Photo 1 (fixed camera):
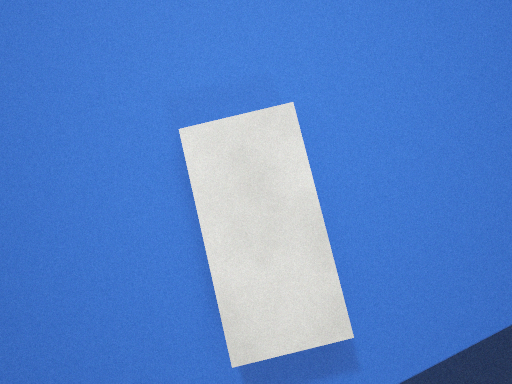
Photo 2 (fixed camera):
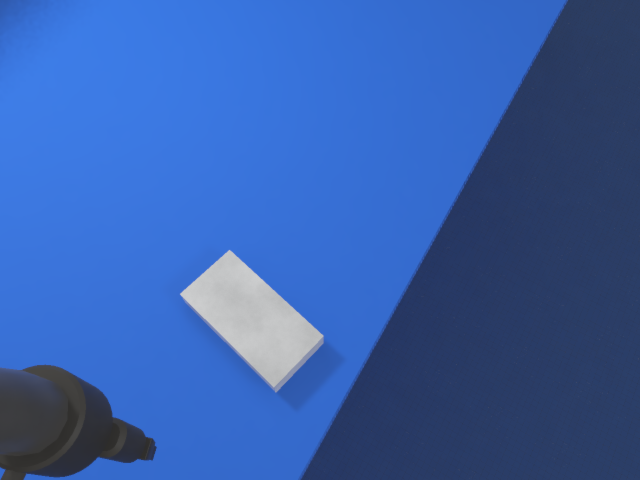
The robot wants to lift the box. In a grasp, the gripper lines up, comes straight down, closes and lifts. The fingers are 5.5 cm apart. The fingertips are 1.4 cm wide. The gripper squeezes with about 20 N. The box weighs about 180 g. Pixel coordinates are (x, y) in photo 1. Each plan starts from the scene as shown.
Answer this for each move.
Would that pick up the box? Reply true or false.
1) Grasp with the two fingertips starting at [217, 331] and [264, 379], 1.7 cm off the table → false
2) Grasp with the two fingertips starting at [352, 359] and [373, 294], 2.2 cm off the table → false
